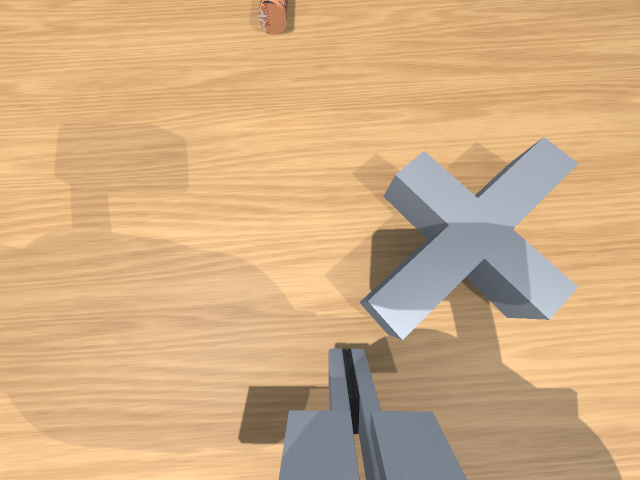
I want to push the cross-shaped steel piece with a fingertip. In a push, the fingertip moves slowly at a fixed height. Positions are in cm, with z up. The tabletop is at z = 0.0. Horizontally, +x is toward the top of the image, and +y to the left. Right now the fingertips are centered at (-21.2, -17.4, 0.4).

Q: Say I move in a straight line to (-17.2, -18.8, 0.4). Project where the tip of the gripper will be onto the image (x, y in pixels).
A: (376, 263)

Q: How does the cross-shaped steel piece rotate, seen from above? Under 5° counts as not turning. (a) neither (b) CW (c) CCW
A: b

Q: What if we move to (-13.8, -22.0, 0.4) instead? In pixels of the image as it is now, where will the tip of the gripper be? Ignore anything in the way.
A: (439, 193)
